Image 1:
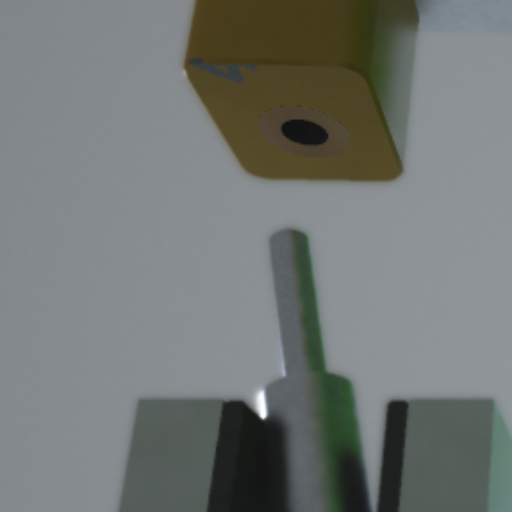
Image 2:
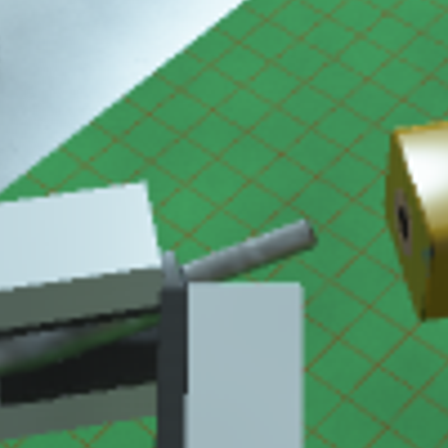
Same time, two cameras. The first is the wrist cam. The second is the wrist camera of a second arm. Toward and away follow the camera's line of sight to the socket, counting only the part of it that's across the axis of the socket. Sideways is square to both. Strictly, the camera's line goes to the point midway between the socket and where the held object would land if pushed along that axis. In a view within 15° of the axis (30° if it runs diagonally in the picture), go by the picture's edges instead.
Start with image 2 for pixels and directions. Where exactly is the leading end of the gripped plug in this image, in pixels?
(313, 232)

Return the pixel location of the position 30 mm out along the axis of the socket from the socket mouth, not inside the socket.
(176, 257)

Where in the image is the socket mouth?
(403, 222)

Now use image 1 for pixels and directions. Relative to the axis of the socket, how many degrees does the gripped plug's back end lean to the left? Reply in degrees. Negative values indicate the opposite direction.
-12

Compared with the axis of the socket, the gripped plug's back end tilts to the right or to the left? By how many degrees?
Right, 12°

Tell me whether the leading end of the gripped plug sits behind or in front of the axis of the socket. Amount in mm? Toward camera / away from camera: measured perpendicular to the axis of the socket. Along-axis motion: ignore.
Behind, 0.5 mm

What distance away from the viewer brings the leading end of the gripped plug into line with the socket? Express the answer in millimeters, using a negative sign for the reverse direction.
-0.5

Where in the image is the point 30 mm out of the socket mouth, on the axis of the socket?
(268, 403)

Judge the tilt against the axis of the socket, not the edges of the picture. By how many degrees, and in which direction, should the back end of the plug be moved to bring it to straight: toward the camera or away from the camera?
9°, away from the camera

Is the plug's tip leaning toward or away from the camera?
It's leaning away from the camera.

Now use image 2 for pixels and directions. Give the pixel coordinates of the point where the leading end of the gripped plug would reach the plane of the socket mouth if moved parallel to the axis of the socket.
(403, 218)

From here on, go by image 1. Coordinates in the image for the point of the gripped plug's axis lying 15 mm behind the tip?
(304, 366)

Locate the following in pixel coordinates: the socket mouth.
(304, 132)

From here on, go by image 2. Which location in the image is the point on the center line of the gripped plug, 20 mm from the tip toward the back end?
(169, 286)

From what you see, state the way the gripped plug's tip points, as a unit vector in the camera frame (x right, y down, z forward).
[0.94, -0.35, -0.05]

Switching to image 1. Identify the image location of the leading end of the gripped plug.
(288, 236)

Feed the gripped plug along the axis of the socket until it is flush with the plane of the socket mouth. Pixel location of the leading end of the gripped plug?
(301, 134)

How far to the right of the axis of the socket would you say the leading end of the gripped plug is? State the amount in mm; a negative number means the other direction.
-0.3
